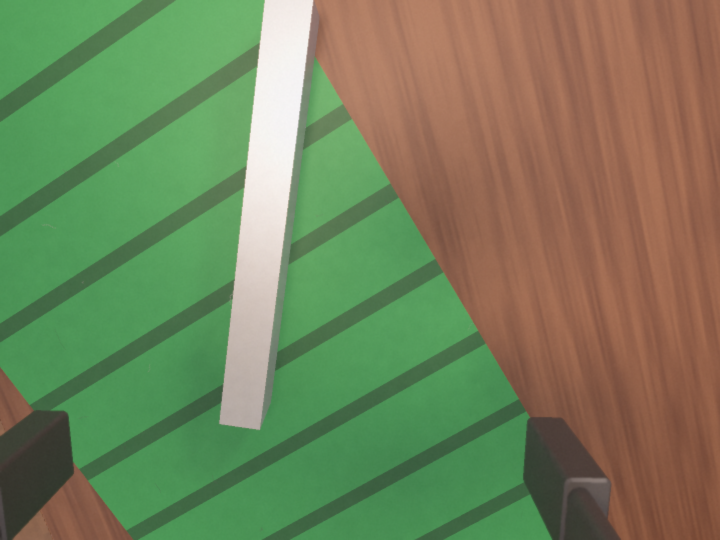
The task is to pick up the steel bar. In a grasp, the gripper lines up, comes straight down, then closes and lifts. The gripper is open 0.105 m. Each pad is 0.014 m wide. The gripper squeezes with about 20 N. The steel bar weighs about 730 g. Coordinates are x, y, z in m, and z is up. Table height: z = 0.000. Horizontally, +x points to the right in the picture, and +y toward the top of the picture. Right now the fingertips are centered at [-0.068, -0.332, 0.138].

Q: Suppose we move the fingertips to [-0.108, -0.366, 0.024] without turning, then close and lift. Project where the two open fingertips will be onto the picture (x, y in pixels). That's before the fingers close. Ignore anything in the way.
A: [124, 386] and [359, 389]

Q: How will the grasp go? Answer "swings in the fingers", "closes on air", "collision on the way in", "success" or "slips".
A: swings in the fingers

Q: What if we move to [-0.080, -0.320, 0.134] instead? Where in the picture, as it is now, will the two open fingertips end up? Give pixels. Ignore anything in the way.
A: [22, 389] and [468, 395]

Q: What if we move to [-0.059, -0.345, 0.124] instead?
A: [138, 463] and [541, 469]
